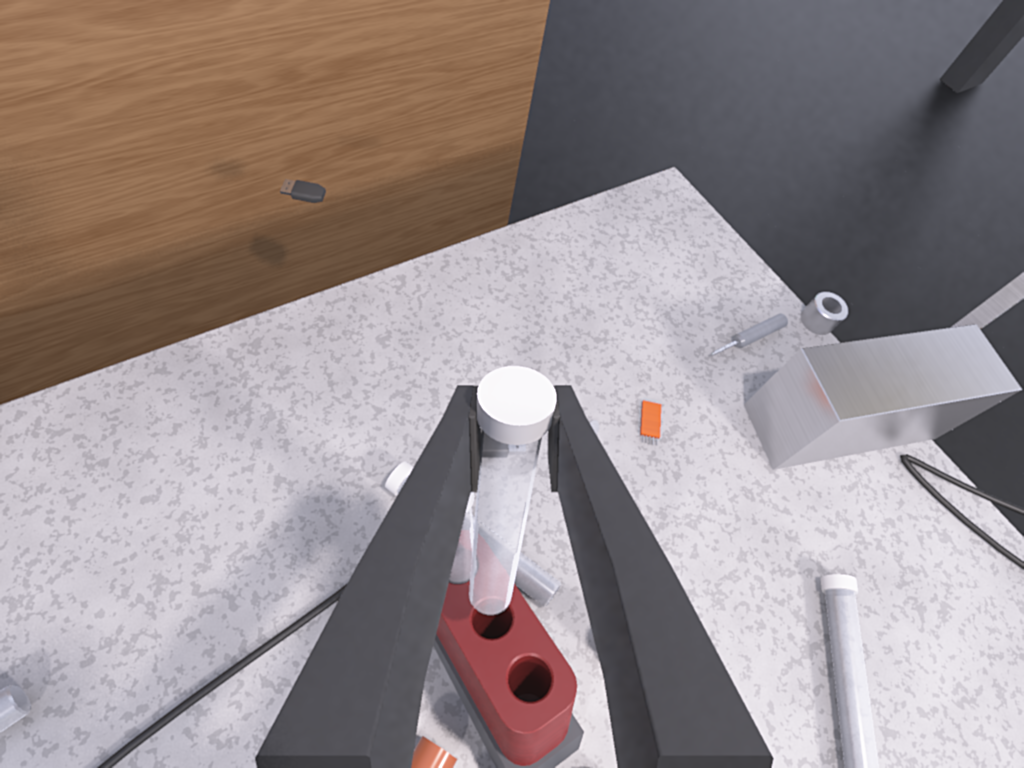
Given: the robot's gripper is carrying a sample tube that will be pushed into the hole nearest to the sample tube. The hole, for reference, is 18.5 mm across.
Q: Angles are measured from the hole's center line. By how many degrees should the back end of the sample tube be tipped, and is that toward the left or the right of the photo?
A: 4.9°, toward the left.
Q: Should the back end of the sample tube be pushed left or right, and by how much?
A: Left, 4.9°
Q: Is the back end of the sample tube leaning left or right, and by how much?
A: Right, 4.9°
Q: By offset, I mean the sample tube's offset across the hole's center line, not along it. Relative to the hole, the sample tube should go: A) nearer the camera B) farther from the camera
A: B
